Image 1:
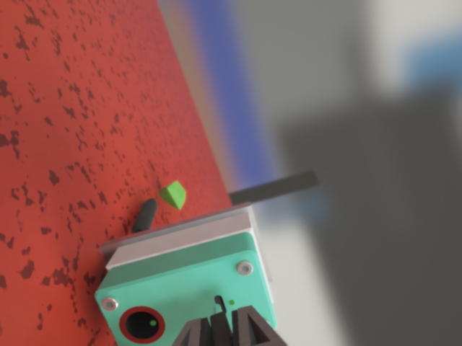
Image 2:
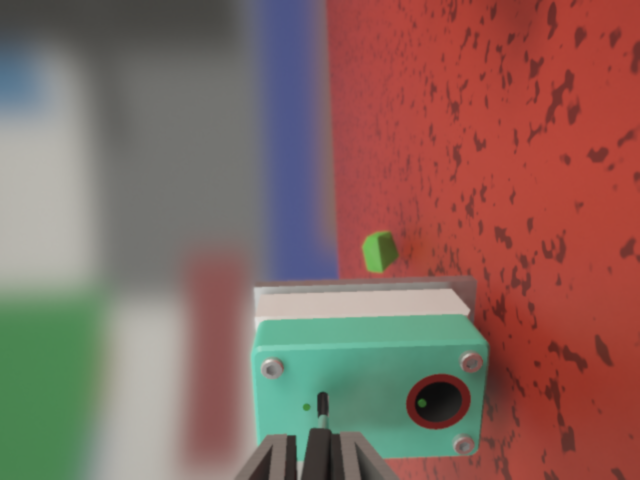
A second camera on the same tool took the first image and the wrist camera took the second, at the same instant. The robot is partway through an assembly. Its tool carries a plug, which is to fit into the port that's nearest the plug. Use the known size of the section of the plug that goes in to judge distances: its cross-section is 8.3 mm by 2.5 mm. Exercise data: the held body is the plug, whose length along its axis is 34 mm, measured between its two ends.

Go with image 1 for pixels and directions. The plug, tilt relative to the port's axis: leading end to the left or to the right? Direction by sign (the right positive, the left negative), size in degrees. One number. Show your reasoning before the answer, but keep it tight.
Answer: Leading end at (219, 313)
10 mm back along its center line: (223, 334)
If it were straight, that would be at (219, 335)
The difference has a component of 4.3 px to the right
At about 3.15 px/mm, that's 4.3 / 3.15 = 1.4 mm
Its back end leans asin(1.4 / 10) = 8° that way, so its leading end points to the left
So: -8

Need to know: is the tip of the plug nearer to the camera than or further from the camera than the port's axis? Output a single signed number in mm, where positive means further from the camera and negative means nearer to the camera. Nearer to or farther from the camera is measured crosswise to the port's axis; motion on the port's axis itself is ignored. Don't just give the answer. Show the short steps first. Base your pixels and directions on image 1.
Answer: Image 1: leading end at (219, 313), port at (220, 305)
Image 2: leading end at (324, 428), port at (323, 406)
Let g be the gap along the axis, d the offset away from image 1's camera, and s the offset to the right in image 1
s ≈ -0.5 mm
In image 1 it looks 2.6 mm out along the axis: 0.63 g + 0.78 d = 2.6
In image 2 it looks 5.2 mm out along the axis: 0.61 g - 0.75 d - 0.25 s = 5.2
Solving: g = 6.2 mm, d = -1.7 mm
So: -1.7

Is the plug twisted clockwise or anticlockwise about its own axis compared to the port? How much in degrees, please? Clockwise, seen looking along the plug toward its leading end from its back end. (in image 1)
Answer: 0 degrees

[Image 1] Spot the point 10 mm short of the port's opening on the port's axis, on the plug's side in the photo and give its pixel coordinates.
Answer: (220, 325)

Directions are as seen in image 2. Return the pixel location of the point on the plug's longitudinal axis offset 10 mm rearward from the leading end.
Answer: (319, 458)

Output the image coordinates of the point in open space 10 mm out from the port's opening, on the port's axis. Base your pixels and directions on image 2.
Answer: (324, 433)

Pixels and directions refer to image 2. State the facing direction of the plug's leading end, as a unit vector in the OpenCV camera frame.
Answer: [0.12, -0.28, 0.95]

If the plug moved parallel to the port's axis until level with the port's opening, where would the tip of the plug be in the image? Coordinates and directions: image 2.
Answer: (323, 411)

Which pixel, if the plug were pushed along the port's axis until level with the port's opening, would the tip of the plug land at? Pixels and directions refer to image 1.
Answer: (219, 301)

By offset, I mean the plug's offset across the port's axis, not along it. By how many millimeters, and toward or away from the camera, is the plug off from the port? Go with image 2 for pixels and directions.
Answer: 1.7 mm away from the camera.

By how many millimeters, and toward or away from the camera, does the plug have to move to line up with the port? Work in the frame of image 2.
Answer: 1.7 mm toward the camera.
